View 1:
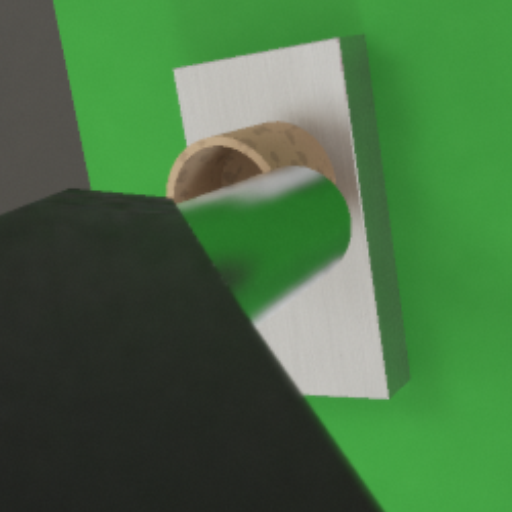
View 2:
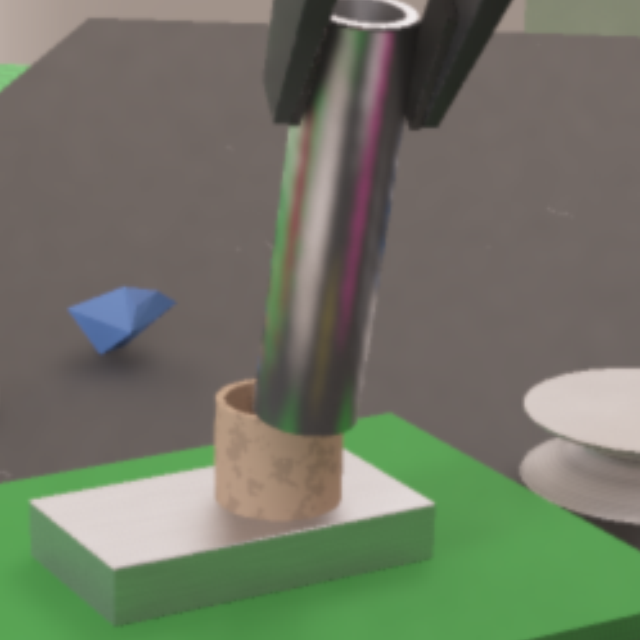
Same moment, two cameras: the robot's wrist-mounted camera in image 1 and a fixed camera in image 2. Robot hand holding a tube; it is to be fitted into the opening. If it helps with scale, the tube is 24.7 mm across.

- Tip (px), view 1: [294, 224]
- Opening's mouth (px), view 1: [222, 206]
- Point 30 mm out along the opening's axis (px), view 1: [141, 237]
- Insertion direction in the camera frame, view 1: [0.53, -0.27, 0.80]
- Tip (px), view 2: [305, 411]
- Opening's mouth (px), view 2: [280, 398]
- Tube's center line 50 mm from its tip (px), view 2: [333, 213]
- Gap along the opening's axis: 3.5 mm
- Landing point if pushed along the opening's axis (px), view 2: [304, 426]
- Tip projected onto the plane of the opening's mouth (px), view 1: [302, 221]

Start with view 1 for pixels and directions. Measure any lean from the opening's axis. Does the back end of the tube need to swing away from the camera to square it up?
Yes

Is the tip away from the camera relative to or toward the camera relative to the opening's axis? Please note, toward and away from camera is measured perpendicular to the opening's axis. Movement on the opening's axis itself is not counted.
Toward
